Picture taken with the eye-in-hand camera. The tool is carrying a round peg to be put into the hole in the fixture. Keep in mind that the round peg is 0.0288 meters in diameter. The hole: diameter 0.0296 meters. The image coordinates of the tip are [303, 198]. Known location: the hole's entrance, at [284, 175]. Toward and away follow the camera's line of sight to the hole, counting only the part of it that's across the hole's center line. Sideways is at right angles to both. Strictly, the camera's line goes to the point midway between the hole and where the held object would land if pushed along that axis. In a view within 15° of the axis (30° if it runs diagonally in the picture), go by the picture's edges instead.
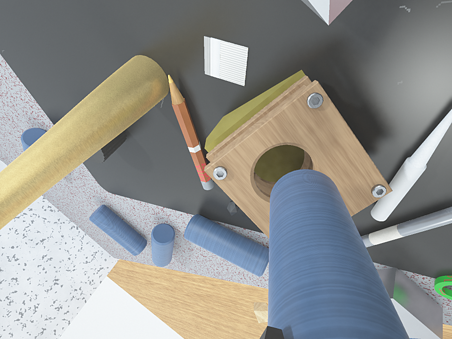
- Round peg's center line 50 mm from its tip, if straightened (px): [347, 290]
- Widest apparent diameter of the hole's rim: 62 px
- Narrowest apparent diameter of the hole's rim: 54 px
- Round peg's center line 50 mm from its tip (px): [321, 281]
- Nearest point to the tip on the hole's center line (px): [292, 192]

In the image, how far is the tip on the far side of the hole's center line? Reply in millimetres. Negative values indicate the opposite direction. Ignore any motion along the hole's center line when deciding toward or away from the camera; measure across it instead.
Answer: 5

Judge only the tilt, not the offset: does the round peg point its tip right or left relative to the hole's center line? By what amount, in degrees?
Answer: Right, 6°

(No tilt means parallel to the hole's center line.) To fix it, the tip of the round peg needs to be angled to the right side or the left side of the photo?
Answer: It needs to be angled to the left side.

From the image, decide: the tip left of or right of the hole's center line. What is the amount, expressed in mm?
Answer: Right, 3 mm

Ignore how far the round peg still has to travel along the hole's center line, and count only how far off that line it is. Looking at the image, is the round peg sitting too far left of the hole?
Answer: No

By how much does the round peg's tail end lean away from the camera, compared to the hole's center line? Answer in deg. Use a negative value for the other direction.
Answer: -6
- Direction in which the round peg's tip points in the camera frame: [0.15, -0.37, 0.92]
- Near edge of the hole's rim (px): [272, 149]
